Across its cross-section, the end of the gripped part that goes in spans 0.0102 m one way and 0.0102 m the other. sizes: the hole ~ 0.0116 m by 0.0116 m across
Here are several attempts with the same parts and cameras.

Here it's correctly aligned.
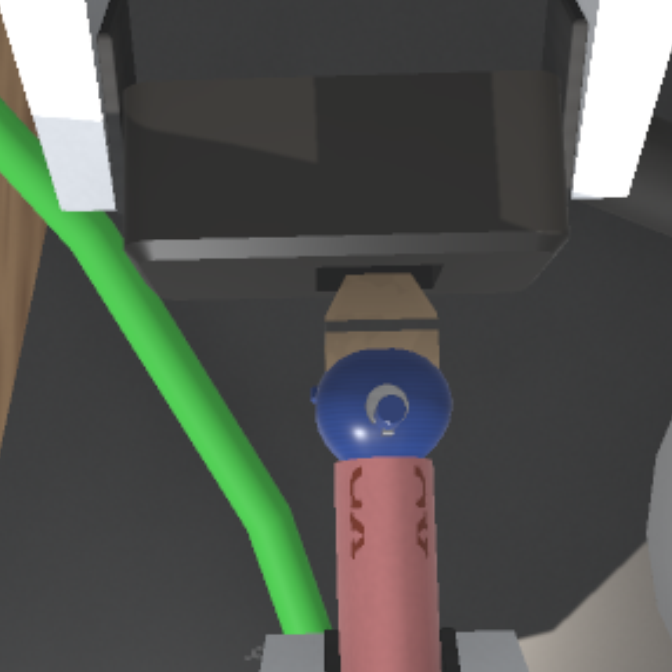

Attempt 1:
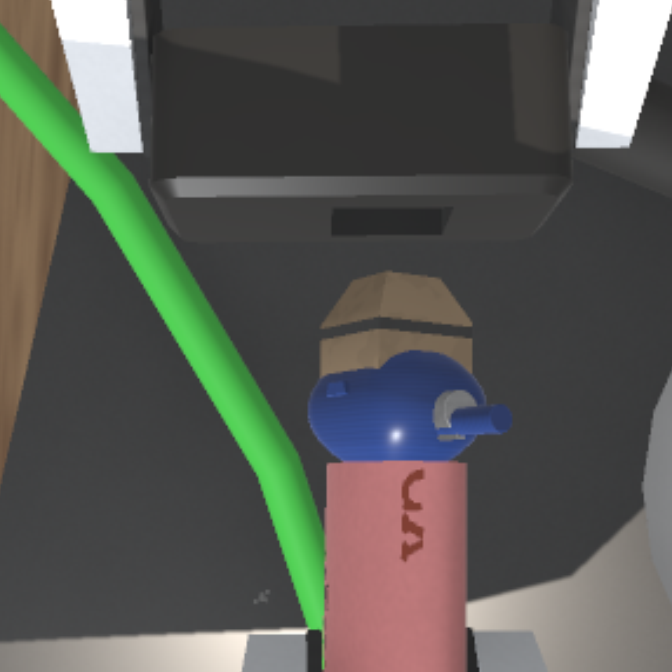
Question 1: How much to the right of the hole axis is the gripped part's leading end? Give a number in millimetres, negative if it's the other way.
1

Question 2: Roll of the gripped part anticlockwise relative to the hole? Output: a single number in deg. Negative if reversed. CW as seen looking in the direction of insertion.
-30

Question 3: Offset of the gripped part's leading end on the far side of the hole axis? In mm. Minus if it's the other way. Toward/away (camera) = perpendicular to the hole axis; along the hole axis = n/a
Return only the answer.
-6
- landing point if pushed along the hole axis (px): (394, 207)
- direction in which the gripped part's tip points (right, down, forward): [0.03, -0.99, 0.17]

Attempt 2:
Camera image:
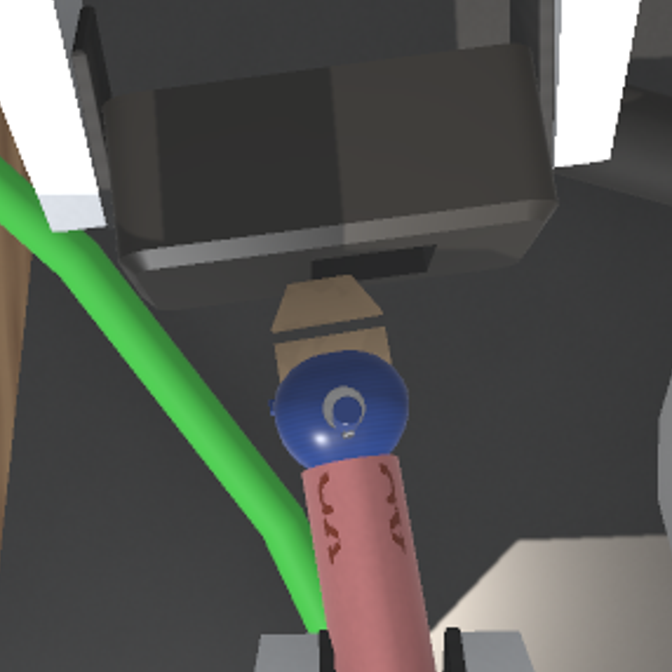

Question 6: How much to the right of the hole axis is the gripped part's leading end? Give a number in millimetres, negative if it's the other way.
-5

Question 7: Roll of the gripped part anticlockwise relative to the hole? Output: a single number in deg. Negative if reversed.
0
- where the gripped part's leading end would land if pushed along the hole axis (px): (317, 273)
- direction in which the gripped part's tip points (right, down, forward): [-0.16, -0.97, 0.20]

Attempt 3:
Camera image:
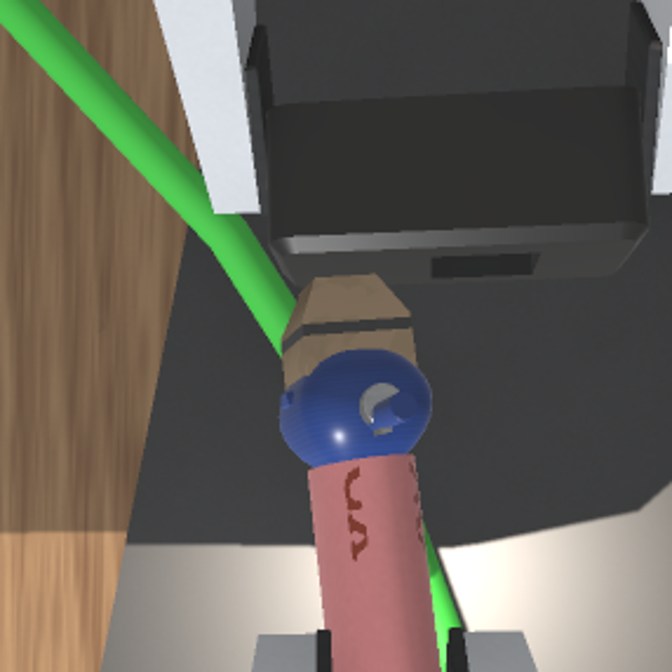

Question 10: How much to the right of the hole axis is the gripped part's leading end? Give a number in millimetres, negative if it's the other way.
-15

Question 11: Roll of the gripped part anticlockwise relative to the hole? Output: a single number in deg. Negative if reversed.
-18

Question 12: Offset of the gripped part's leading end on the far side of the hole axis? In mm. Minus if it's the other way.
-21
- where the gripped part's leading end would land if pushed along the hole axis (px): (336, 226)
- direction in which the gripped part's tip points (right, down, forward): [-0.10, -0.98, 0.19]

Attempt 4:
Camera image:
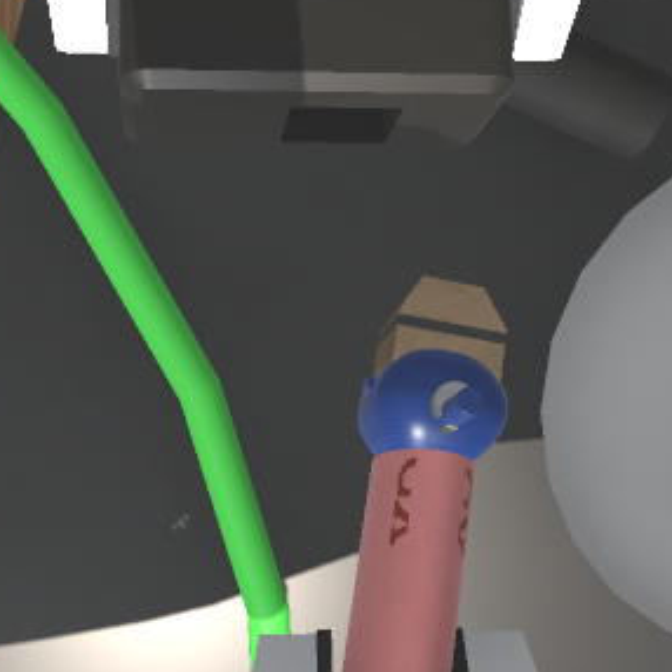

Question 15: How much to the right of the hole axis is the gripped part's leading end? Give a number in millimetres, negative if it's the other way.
10

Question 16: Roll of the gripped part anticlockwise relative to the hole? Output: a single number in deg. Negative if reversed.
-1

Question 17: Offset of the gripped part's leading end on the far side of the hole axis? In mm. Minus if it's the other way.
-7
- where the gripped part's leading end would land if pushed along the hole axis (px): (437, 99)
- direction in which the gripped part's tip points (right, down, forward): [0.16, -0.95, 0.26]

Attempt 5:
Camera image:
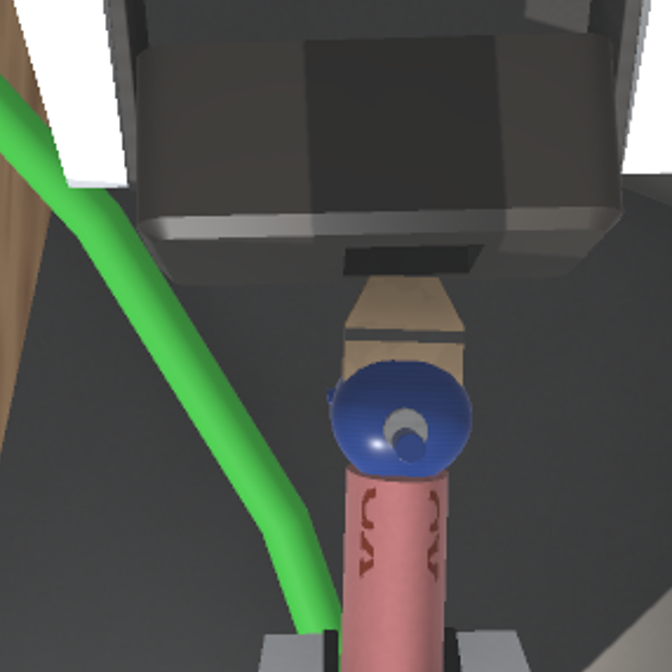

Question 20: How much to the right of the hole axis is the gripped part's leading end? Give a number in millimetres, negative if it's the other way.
-1

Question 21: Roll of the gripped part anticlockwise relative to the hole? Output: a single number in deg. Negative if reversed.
0

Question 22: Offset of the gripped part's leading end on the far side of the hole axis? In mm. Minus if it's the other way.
3
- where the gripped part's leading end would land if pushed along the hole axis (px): (402, 269)
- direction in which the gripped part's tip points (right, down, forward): [0.03, -1.00, 0.02]
